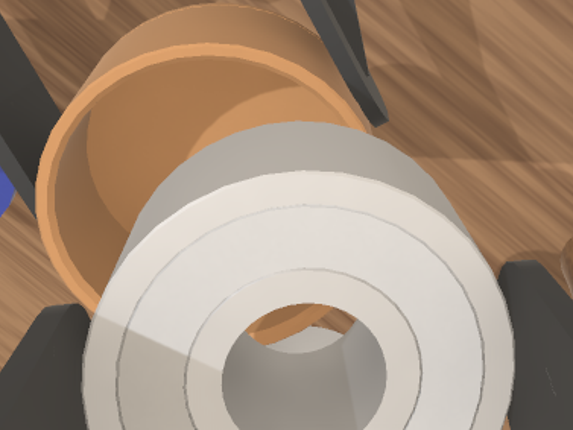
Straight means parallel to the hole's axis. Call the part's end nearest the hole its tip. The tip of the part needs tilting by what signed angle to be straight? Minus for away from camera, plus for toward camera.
+8.0°

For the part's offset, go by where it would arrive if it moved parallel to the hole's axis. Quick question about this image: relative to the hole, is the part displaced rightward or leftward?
It's displaced rightward.

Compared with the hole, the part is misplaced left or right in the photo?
Right

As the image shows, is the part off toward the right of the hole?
Yes

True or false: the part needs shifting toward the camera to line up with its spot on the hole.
True

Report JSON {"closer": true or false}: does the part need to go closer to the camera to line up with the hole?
{"closer": true}

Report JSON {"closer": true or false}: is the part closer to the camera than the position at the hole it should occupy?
{"closer": false}
